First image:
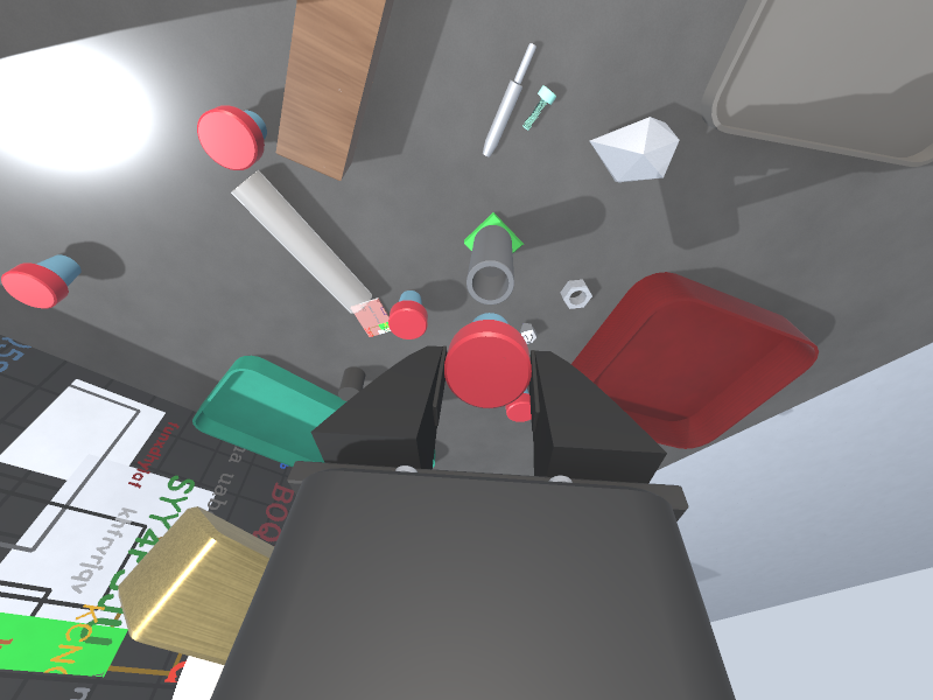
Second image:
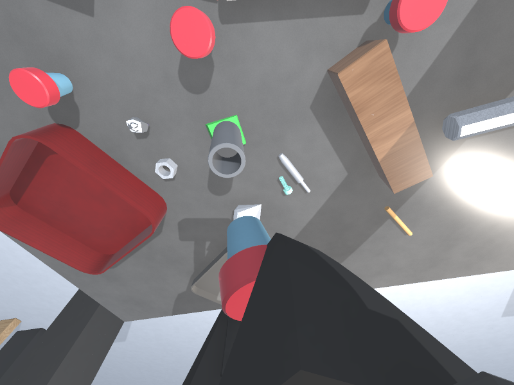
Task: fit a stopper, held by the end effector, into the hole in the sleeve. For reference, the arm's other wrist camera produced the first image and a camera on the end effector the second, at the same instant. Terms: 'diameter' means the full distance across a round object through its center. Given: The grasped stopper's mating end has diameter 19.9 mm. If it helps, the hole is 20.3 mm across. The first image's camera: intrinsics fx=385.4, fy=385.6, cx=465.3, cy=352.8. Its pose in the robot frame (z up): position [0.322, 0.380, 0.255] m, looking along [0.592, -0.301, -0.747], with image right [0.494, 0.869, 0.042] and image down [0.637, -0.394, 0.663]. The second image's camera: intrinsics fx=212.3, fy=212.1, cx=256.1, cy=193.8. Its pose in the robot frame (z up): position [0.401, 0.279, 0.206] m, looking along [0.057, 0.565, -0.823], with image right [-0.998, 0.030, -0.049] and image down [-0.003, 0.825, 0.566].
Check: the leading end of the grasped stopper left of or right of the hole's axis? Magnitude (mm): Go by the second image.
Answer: Right, 8 mm
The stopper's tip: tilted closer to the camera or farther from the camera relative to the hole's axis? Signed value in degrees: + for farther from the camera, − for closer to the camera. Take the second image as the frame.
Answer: -4
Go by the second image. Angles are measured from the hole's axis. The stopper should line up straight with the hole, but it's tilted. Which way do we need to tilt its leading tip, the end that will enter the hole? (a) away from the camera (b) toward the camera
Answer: a
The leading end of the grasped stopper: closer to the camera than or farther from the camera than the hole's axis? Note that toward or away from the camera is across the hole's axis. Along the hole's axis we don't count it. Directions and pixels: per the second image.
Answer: Farther
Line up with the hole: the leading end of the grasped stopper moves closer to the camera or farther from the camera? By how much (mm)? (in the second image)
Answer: Closer, 5 mm
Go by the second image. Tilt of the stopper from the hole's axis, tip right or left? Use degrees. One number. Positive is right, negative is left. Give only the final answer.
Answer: -8
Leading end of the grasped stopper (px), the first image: (489, 332)
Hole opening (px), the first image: (490, 283)
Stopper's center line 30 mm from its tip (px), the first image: (487, 368)
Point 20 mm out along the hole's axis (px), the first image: (489, 300)
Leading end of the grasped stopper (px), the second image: (244, 229)
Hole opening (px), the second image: (226, 161)
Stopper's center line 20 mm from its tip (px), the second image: (255, 266)
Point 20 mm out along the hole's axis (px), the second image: (226, 174)
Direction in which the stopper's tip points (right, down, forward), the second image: [-0.24, -0.57, 0.79]
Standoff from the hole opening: 67 mm
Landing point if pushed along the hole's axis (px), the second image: (238, 167)
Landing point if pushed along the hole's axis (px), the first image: (492, 267)
